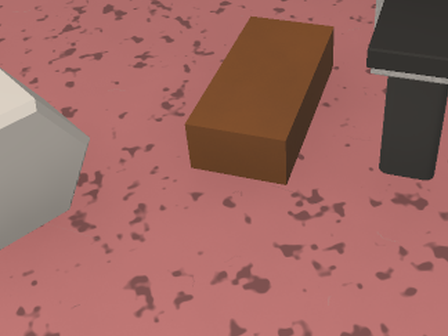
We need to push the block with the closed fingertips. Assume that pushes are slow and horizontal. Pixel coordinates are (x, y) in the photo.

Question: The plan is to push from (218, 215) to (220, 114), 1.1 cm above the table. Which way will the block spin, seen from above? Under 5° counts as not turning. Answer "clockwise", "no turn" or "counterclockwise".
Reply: clockwise
